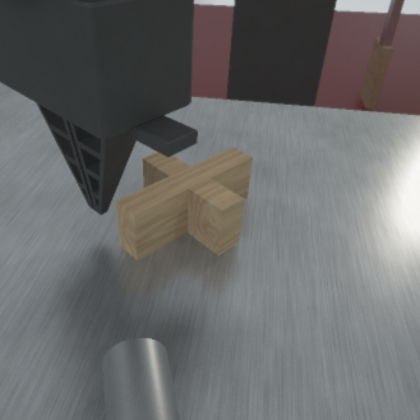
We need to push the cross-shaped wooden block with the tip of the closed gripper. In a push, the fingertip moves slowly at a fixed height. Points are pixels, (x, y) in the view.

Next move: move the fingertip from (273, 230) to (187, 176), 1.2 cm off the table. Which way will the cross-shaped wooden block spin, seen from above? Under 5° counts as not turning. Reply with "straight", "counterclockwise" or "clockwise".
counterclockwise
